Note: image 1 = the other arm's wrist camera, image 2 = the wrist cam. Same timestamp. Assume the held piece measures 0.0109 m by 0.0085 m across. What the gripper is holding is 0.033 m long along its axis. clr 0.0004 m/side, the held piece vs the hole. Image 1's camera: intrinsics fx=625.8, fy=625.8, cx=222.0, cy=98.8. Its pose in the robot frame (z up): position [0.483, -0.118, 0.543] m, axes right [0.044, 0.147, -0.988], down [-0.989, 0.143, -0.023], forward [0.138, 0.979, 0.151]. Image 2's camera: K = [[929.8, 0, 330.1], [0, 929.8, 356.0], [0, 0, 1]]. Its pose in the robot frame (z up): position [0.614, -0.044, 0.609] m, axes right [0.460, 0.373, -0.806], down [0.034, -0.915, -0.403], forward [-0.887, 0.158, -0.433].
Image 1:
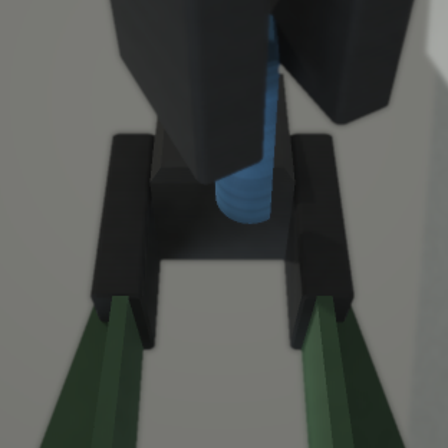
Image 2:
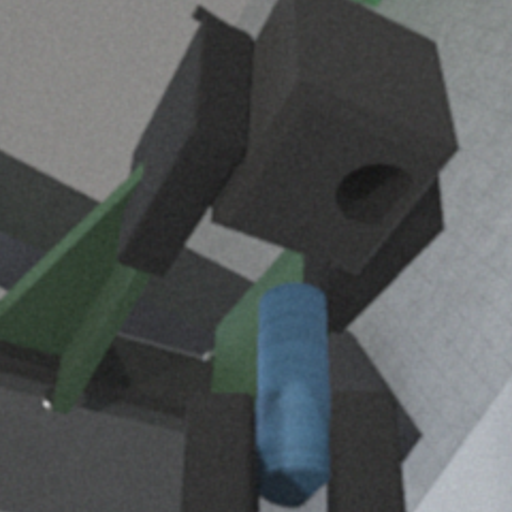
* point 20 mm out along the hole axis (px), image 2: [388, 300]
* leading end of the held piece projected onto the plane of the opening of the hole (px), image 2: [293, 291]
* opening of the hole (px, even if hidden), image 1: [251, 105]
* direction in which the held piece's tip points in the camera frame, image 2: [-0.04, -0.78, 0.62]
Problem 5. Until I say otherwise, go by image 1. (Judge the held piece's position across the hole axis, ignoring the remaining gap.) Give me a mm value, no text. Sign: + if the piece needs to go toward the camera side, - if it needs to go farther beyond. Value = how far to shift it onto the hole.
-23.2
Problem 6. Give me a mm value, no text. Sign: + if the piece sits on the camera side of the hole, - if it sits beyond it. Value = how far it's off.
23.2
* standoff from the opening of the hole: 2.7 mm
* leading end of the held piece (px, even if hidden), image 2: [293, 304]
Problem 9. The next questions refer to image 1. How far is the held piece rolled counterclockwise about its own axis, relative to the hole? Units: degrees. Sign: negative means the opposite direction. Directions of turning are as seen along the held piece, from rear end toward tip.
-0.5
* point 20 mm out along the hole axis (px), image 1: [255, 22]
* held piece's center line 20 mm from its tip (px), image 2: [295, 408]
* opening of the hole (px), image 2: [375, 195]
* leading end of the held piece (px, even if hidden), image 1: [249, 196]
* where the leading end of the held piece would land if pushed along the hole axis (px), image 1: [248, 206]
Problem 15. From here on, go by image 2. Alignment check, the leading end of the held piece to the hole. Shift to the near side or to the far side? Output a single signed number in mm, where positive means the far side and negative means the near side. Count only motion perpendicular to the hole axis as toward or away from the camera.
-18.9
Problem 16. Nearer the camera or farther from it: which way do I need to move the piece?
Nearer the camera.
